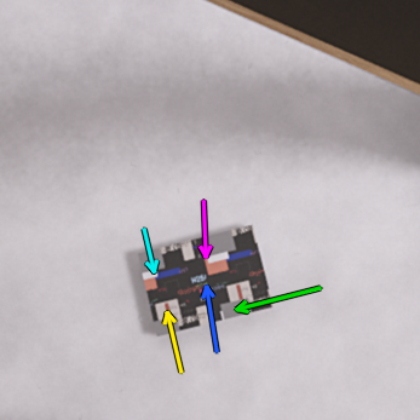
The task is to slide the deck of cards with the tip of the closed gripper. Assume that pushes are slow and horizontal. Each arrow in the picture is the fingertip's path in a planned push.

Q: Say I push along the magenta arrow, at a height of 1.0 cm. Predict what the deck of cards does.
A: It slides along with almost no turn.

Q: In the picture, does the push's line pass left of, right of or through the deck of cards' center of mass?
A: Through it

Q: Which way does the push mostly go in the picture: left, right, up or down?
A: down

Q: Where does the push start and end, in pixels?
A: From [203, 201] to [205, 256]
